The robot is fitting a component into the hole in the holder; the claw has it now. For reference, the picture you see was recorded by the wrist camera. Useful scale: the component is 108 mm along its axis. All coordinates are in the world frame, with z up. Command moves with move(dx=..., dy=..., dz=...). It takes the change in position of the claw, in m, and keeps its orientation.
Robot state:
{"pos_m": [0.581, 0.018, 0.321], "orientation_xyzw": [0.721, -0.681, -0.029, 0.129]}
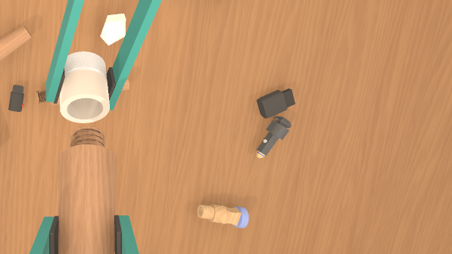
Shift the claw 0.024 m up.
move(dx=0.000, dy=0.000, dz=0.024)
